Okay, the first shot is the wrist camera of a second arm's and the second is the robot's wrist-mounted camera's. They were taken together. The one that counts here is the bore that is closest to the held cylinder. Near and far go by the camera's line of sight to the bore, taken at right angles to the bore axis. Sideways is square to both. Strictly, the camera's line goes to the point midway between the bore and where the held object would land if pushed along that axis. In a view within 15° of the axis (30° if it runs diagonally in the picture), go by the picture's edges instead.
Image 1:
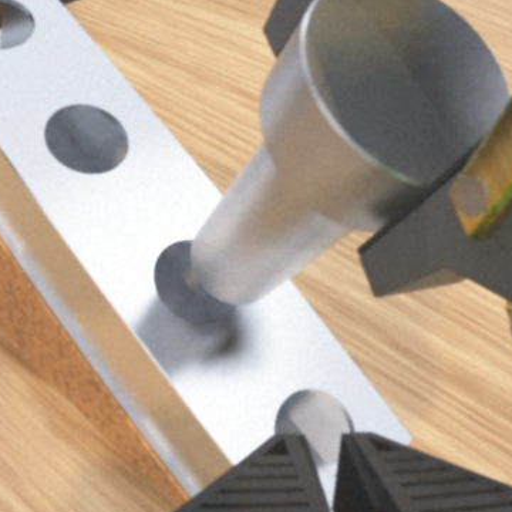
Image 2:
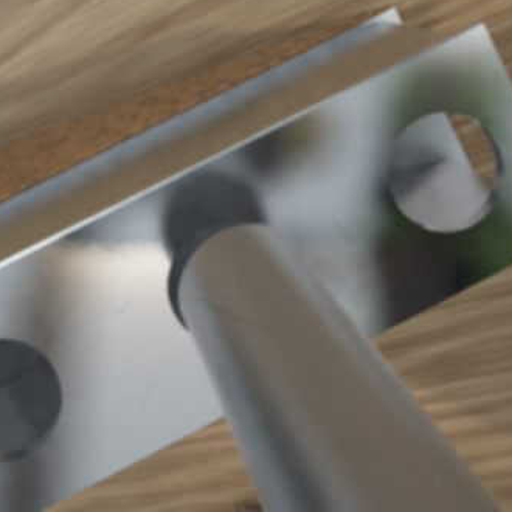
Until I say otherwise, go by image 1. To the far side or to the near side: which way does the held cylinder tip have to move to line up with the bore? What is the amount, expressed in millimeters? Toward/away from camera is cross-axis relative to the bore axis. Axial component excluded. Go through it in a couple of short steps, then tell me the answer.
Image 1: leading end at [237, 257], bore at [197, 280]
Image 2: leading end at [242, 285], bore at [226, 284]
Let g be the gap along the axis, d the offset away from image 1's camera, and s the offset to the right in image 1
s ≈ 3.6 mm
In image 1 it looks 10.0 mm out along the axis: 0.54 g + 0.84 d - 0.02 s = 10.0
In image 2 it looks 1.2 mm out along the axis: 0.51 g - 0.83 d - 0.23 s = 1.2
Solving: g = 11.5 mm, d = 4.6 mm
Answer: 4.6 mm to the near side
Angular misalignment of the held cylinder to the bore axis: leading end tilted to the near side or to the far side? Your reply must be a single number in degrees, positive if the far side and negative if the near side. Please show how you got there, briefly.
If it were straight, the held cylinder would be seen about 37° from end-on
It's seen about 25° from end-on
Its tail end leans 37 - 25 = 12° to the near side, so its leading end points to the far side
Answer: 12
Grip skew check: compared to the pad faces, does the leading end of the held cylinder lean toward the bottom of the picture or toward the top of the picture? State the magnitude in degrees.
8° up
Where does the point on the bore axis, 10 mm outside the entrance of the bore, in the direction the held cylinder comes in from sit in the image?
[212, 262]
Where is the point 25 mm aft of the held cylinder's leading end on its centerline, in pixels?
[273, 220]
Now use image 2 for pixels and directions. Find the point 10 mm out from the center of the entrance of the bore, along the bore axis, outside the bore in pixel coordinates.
[240, 315]
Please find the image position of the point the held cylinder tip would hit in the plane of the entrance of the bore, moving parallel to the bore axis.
[226, 253]
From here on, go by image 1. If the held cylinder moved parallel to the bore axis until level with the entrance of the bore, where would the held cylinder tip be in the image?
[218, 278]
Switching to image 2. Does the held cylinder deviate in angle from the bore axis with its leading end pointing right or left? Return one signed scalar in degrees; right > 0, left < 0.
-4
